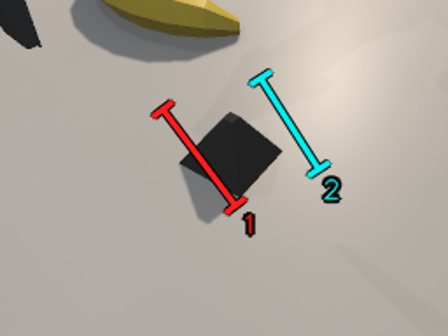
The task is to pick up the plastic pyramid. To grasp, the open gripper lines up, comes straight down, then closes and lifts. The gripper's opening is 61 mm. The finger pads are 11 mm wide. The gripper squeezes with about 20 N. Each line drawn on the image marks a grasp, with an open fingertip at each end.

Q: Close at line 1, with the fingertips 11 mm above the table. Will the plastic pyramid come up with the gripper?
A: No
